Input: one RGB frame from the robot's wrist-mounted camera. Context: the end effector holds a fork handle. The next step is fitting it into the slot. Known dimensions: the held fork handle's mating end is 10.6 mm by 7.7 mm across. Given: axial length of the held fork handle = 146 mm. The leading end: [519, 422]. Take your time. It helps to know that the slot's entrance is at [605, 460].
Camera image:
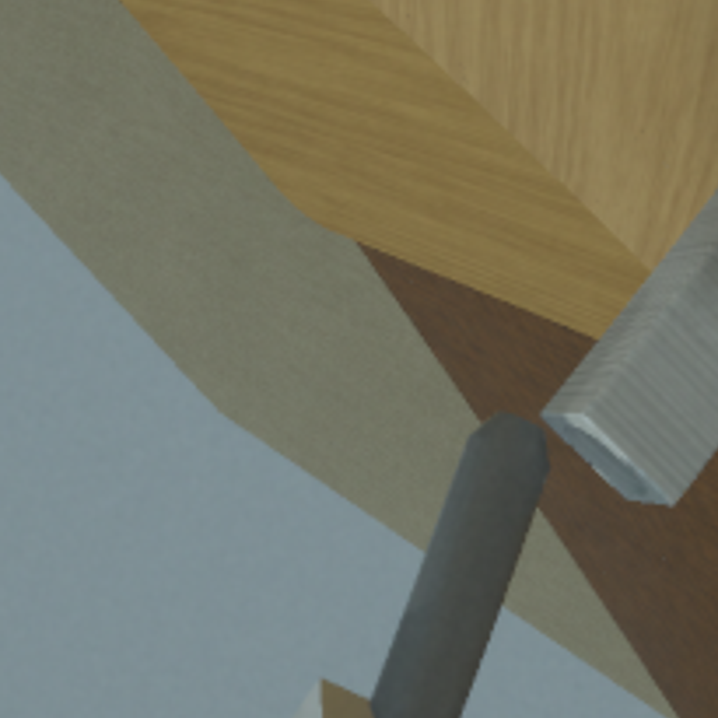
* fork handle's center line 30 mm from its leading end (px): [431, 666]
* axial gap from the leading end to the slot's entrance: 3 mm
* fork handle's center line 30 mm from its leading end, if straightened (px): [354, 622]
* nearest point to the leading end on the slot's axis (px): [590, 479]
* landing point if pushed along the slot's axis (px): [534, 404]

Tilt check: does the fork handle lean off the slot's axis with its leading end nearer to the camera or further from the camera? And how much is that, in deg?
0 deg

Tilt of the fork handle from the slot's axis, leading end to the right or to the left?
left
